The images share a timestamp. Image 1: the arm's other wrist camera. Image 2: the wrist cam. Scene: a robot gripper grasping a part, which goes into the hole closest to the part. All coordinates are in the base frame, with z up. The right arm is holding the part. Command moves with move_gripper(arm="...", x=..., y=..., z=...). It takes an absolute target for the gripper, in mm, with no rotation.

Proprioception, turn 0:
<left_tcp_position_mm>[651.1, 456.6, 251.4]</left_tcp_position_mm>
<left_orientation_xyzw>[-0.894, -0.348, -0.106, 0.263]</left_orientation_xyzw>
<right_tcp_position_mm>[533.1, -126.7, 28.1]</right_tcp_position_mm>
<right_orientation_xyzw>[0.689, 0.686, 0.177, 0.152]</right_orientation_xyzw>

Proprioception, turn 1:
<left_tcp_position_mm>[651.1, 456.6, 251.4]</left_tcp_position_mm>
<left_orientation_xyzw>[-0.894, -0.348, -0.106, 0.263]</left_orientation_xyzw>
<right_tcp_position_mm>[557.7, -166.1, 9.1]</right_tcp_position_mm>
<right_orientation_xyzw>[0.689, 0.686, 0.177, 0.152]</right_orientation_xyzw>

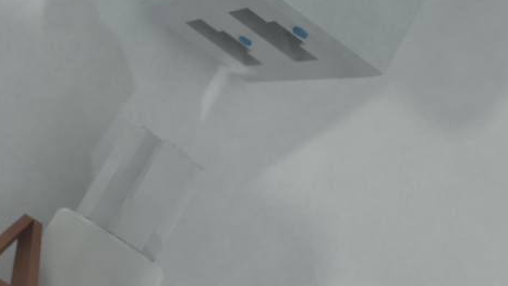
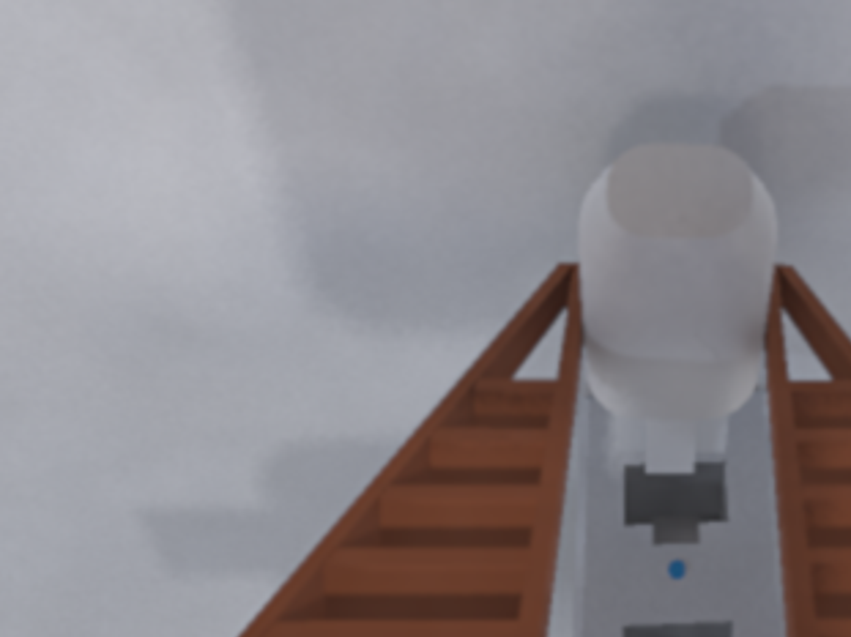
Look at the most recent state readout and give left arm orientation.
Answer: [-0.894, -0.348, -0.106, 0.263]
